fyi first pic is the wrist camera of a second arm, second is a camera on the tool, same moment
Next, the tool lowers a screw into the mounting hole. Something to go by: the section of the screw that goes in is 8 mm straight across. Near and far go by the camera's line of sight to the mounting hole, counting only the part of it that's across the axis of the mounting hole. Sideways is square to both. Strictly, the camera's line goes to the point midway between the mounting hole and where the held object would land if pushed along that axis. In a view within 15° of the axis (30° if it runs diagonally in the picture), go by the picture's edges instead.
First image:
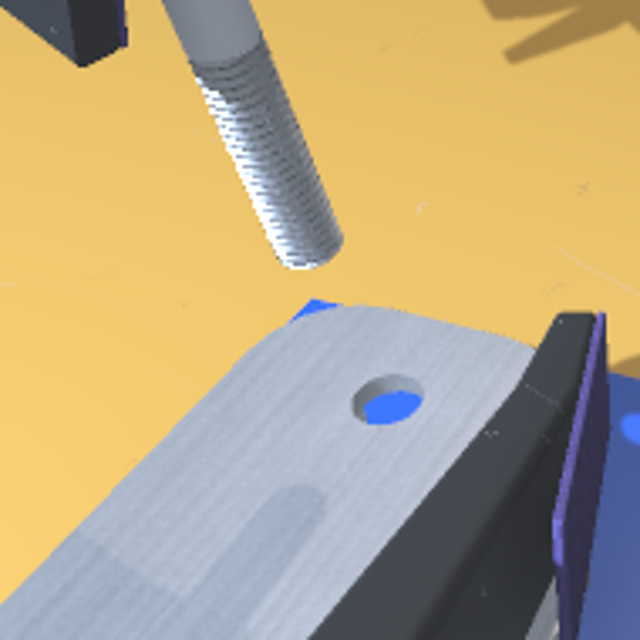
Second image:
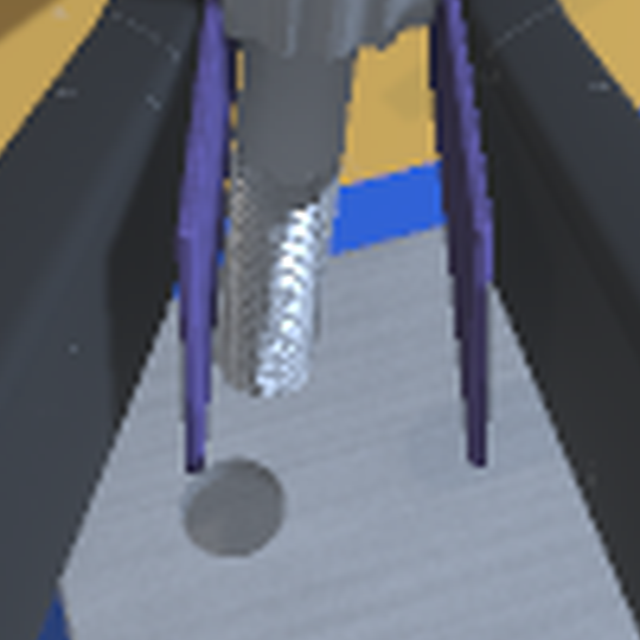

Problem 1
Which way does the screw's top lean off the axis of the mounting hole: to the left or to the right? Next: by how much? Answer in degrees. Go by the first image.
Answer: 5 degrees left

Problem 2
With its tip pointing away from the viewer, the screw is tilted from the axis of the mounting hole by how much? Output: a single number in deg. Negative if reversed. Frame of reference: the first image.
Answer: 4

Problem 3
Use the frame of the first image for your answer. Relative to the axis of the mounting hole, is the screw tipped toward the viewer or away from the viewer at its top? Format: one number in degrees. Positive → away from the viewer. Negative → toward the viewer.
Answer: -4

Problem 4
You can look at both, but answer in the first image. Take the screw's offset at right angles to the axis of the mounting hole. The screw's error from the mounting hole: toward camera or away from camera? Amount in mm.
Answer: Toward camera, 1 mm.

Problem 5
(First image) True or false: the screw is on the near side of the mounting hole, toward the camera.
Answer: True
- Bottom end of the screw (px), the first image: (310, 248)
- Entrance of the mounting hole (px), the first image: (387, 399)
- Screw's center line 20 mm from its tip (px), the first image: (253, 112)
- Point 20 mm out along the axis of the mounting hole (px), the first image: (355, 282)
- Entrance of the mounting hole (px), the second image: (233, 507)
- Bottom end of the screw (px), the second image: (264, 356)
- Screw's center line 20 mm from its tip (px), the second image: (281, 210)
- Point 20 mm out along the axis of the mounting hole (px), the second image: (221, 393)
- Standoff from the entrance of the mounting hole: 27 mm
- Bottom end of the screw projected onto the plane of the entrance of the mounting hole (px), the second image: (276, 517)
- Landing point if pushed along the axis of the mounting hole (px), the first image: (360, 413)
